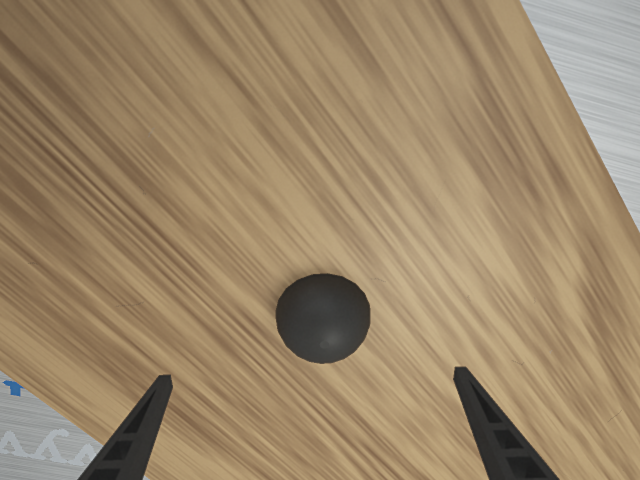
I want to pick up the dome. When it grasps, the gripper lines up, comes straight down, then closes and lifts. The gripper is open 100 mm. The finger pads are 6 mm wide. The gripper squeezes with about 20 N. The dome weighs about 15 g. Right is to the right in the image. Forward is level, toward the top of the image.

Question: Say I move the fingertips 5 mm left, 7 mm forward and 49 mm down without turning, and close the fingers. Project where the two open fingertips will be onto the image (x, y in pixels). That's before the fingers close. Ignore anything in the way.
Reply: [186, 291] and [413, 285]

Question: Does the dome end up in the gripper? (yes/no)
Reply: no
